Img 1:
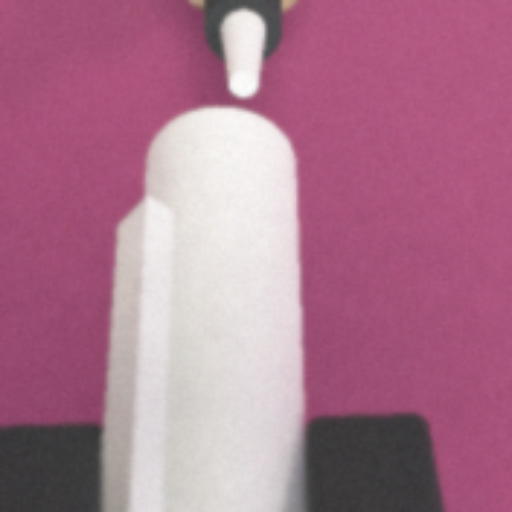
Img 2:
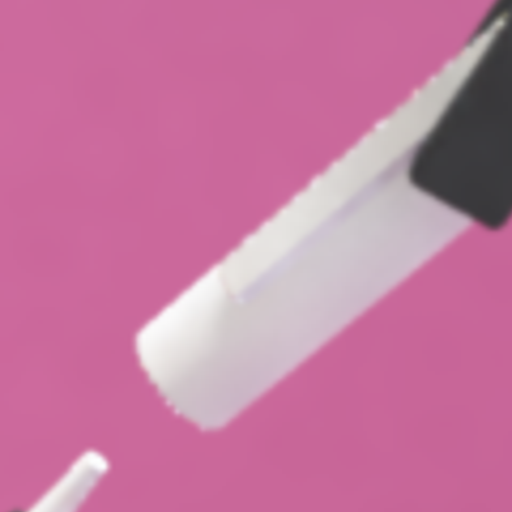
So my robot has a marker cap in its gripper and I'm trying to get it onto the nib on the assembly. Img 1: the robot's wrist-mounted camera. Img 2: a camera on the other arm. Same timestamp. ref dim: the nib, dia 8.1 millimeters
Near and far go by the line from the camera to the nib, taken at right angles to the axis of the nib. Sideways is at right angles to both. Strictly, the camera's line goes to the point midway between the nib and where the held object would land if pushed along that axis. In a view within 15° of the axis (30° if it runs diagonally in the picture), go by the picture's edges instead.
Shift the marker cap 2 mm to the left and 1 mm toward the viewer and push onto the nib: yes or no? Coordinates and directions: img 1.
No. That move goes the wrong way. Tilt the marker cap's back end 10° toward the viewer, pivoting on its leading end. Move the marker cap 2 mm to the right and 1 mm toward the viewer. Then push it straight on.

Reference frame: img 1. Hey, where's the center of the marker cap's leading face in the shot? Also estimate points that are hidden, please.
(221, 165)

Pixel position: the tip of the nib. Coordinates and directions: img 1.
(243, 83)

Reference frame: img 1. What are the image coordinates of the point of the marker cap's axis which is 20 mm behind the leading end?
(219, 334)

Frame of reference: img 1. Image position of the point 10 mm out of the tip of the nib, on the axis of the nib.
(243, 138)

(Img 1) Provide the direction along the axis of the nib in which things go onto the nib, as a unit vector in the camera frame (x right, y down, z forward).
[-0.05, -0.59, 0.81]

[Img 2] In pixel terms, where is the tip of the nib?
(96, 461)

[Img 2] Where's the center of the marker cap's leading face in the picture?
(178, 381)

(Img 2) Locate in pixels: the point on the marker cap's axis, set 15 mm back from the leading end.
(298, 281)

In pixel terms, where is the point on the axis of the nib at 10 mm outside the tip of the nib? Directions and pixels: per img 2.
(157, 388)

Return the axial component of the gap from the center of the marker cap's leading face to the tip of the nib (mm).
13 mm

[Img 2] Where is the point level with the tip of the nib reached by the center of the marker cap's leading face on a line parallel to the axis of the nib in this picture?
(100, 474)

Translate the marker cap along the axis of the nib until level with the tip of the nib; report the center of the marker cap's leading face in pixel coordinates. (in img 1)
(222, 94)

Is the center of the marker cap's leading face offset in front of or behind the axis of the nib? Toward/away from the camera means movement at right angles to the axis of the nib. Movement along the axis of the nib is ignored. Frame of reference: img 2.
in front

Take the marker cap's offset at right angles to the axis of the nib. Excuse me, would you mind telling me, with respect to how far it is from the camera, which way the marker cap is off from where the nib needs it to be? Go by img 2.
Too near the camera
